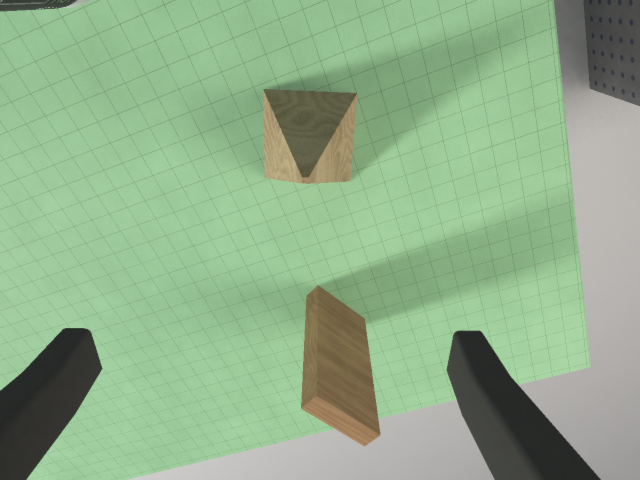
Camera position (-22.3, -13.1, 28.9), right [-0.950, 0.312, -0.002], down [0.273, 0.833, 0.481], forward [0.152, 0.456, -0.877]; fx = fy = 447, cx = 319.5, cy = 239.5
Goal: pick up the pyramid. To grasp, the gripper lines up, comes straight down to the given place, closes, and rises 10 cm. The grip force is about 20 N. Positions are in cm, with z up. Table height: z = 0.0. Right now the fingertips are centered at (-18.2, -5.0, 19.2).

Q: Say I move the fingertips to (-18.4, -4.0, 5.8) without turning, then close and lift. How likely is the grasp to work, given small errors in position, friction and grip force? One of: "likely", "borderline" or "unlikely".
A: unlikely
